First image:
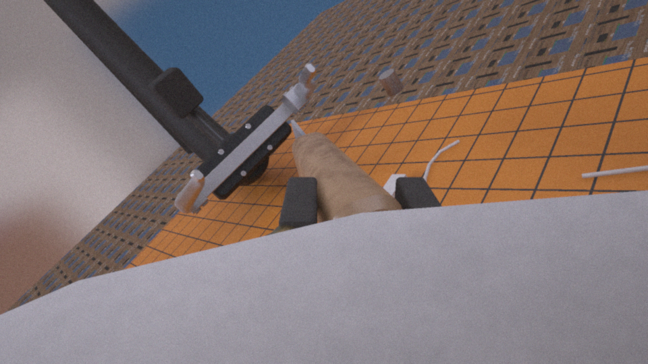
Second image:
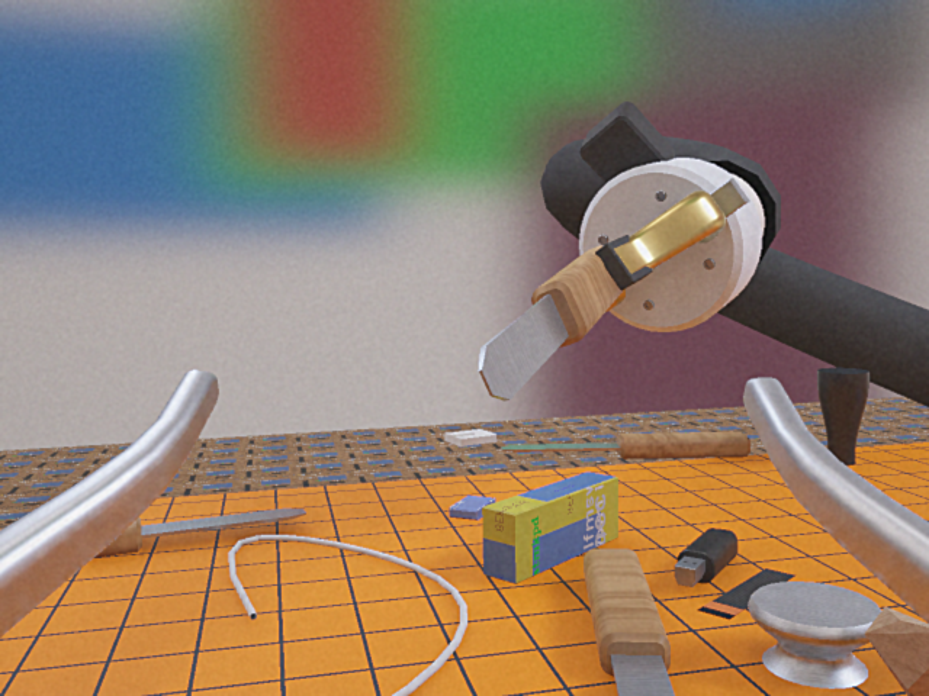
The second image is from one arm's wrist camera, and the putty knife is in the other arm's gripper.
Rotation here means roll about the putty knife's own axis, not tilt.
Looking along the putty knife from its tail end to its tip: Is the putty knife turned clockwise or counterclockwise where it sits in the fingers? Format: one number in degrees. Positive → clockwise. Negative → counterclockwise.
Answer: -14

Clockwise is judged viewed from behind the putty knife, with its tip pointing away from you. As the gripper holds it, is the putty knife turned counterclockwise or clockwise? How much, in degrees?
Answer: Counterclockwise, 14 degrees

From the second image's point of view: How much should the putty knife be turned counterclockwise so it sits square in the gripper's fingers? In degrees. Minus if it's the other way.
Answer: 14

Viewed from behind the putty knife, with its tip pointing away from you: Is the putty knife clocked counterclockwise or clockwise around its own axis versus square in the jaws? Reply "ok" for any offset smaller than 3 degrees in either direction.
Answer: Counterclockwise
